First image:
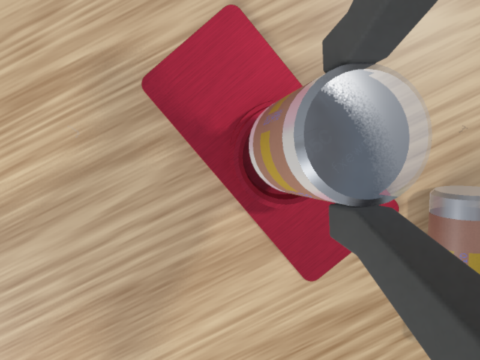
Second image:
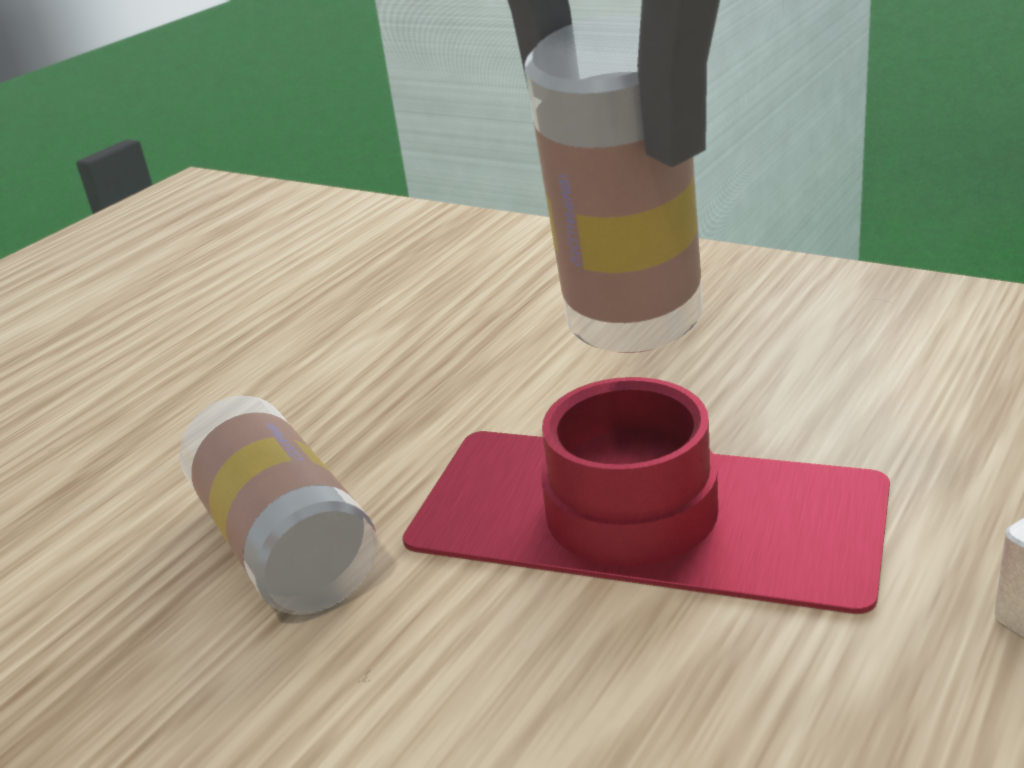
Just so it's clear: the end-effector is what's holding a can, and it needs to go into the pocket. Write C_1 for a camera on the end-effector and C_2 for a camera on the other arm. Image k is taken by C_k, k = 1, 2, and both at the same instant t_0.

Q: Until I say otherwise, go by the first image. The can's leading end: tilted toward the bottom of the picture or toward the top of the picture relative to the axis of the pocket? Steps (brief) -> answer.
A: Leading end at (294, 146)
50 mm back along its center line: (335, 139)
If it were straight, that would be at (314, 159)
The difference has a component of 19.3 px toward the top of the picture
At about 3.42 px/mm, that's 19.3 / 3.42 = 5.6 mm
Its back end leans asin(5.6 / 50) = 6° that way, so its leading end points toward the bottom of the picture
So: down
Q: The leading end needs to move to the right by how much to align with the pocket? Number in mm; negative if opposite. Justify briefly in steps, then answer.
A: Leading end at (294, 146), pocket at (286, 157)
Gap along the axis ≈ 37.3 mm
Pushed straight in, it lands at (285, 139)
Its miss has a component of 1.2 px to the left
Scale that way ≈ 2.22 px/mm
Offset = 1.2 / 2.22 = 0.5 mm
So: 0.5
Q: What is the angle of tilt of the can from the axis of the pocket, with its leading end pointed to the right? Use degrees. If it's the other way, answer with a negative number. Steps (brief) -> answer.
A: Leading end at (294, 146)
50 mm back along its center line: (335, 139)
If it were straight, that would be at (314, 159)
The difference has a component of 21.0 px to the right
At about 3.42 px/mm, that's 21.0 / 3.42 = 6.1 mm
Its back end leans asin(6.1 / 50) = 7° that way, so its leading end points to the left
So: -7
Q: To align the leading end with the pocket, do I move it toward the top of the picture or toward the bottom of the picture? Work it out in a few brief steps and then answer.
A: Leading end at (294, 146), pocket at (286, 157)
Gap along the axis ≈ 37.3 mm
Pushed straight in, it lands at (285, 139)
Its miss has a component of 17.5 px toward the top of the picture
Scale that way ≈ 2.22 px/mm
Offset = 17.5 / 2.22 = 7.9 mm
So: down
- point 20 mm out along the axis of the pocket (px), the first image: (291, 161)
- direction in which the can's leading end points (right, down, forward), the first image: [-0.14, -0.02, 0.99]
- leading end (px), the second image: (634, 314)
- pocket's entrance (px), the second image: (624, 420)
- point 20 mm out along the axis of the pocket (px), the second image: (619, 360)
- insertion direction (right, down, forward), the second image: [0.12, 0.85, 0.51]
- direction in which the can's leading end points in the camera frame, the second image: [0.16, 0.75, 0.64]
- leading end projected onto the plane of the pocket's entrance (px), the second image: (642, 431)
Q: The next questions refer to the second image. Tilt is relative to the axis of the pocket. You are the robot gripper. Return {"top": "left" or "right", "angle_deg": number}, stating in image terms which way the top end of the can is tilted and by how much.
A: {"top": "left", "angle_deg": 2}
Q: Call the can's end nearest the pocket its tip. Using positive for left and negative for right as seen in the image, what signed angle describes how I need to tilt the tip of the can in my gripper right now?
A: 2°
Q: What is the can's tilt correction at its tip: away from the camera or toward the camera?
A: The tip needs 9° toward the camera.
